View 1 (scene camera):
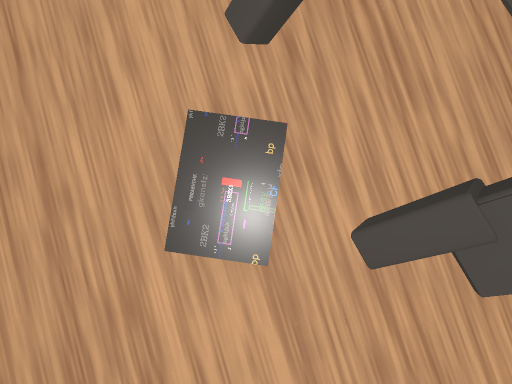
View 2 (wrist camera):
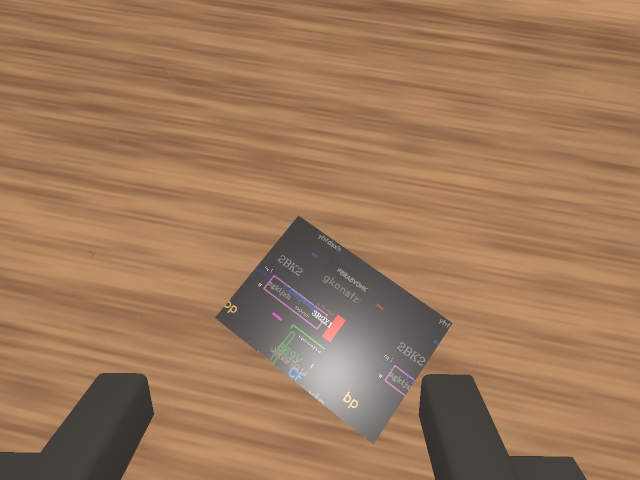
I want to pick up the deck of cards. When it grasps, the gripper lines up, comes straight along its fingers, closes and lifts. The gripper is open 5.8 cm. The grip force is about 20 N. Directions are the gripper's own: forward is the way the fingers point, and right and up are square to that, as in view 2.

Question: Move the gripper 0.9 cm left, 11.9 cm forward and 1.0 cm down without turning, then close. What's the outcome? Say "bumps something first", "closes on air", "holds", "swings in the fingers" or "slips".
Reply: bumps something first

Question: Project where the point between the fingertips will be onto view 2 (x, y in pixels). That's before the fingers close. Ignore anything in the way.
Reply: (291, 238)

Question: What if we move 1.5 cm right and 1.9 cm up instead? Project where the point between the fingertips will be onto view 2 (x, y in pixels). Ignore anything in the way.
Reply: (355, 317)

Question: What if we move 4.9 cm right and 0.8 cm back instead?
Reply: (532, 426)

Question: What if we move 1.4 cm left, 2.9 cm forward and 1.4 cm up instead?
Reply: (240, 276)
